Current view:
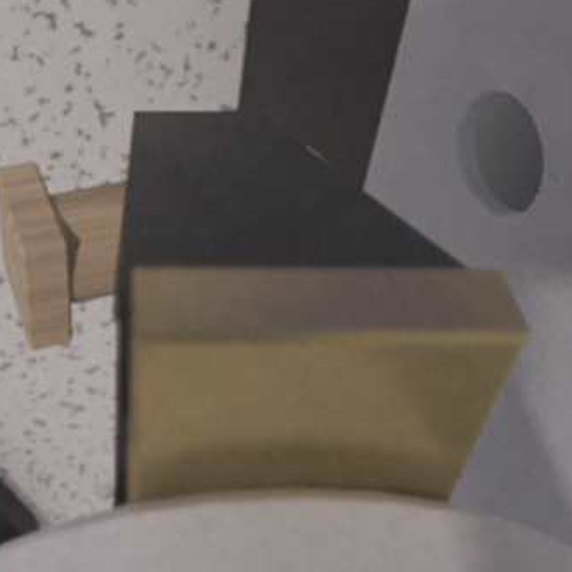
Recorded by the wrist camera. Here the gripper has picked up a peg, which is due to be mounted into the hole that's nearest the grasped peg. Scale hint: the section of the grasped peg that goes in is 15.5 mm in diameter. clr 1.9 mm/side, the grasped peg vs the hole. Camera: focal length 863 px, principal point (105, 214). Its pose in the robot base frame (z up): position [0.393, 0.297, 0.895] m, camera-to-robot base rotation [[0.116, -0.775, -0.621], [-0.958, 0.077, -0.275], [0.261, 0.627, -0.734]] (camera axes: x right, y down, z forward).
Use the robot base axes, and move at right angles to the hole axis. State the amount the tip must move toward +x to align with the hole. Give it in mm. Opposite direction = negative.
2
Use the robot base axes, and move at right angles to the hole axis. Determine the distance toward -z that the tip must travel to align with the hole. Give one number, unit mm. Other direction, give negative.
0
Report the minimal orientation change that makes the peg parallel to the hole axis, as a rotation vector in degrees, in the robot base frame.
[-1, 0, 0]
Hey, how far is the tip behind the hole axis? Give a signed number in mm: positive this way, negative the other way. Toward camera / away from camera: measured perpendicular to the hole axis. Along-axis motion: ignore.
1
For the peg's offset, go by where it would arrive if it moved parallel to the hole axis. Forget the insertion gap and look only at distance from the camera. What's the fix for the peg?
Move it toward the camera.
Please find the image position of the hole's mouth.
(497, 154)
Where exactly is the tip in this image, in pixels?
(323, 196)
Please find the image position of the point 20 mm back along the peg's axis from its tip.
(197, 221)
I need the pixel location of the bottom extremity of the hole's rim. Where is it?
(508, 215)
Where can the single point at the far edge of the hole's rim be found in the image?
(460, 161)
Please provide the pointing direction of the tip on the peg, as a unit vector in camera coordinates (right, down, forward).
[0.96, -0.19, 0.21]
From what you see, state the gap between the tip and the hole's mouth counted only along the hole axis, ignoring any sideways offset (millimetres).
29
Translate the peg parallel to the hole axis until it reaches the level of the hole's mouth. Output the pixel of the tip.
(494, 165)
